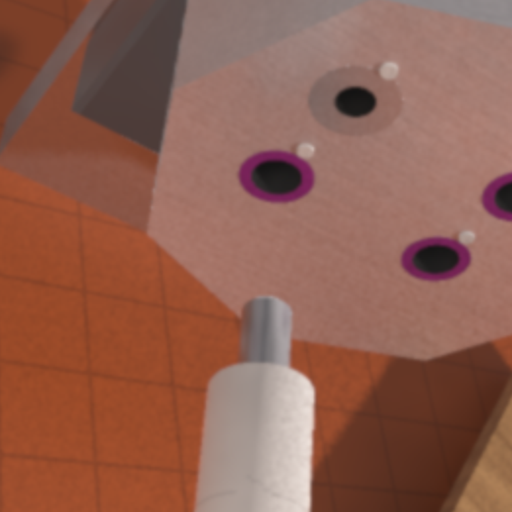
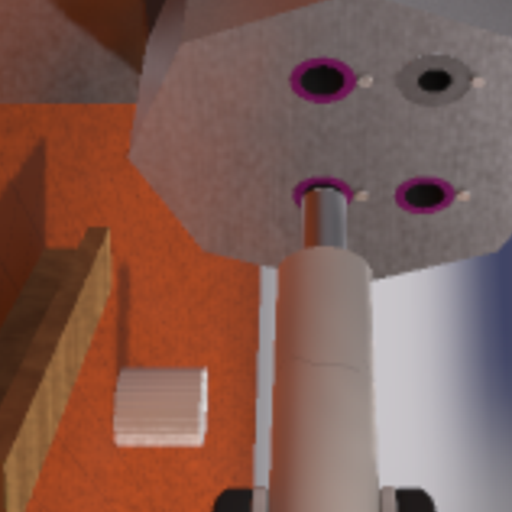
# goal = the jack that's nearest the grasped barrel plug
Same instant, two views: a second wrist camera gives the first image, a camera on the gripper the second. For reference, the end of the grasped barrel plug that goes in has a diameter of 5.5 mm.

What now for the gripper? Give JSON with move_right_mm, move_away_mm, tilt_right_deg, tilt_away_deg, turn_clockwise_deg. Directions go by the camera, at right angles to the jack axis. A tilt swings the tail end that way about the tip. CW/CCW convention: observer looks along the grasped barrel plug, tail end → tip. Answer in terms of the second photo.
{"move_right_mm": -0.2, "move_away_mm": 0.2, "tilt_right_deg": 0, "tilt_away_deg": 0, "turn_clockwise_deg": 0}
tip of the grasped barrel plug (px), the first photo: (267, 306)
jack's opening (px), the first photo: (276, 177)
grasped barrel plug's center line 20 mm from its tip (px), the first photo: (255, 469)
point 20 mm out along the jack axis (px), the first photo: (267, 310)
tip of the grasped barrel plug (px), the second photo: (324, 196)
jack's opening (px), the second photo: (322, 80)
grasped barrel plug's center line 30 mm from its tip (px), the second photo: (324, 436)
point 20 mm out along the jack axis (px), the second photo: (322, 200)
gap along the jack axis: 20 mm
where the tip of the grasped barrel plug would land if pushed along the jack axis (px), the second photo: (324, 80)
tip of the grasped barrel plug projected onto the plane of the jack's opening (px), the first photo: (276, 175)
